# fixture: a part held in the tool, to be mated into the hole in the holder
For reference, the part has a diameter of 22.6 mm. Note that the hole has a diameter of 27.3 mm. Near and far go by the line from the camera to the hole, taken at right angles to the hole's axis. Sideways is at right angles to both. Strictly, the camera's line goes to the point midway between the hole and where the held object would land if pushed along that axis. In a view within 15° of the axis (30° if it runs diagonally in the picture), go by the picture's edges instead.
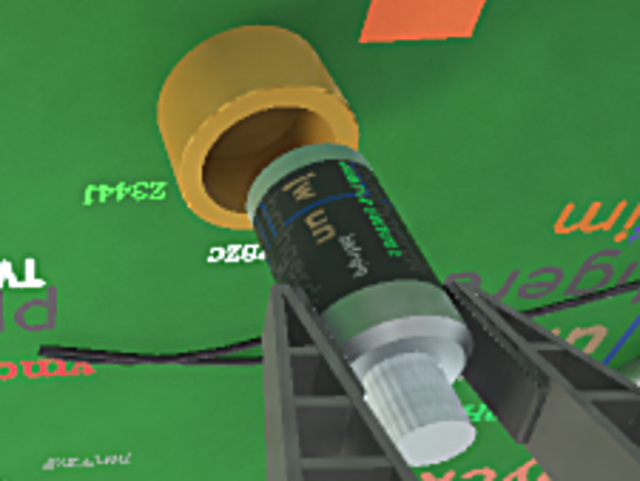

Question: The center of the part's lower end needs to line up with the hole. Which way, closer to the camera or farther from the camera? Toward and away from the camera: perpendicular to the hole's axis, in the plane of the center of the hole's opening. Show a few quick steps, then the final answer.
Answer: Leading end at (304, 186), hole at (268, 163)
Gap along the axis ≈ 15.0 mm
Pushed straight in, it lands at (280, 139)
Its miss has a component of 16.2 px closer to the camera
Scale that way ≈ 3.7 px/mm
Offset = 16.2 / 3.7 = 4.4 mm
=> Farther
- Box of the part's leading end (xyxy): [254, 145, 355, 224]
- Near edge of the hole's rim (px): (245, 116)
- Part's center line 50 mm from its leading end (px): (413, 403)
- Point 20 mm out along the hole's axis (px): (298, 228)
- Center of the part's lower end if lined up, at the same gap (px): (290, 210)
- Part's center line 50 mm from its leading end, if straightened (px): (413, 403)
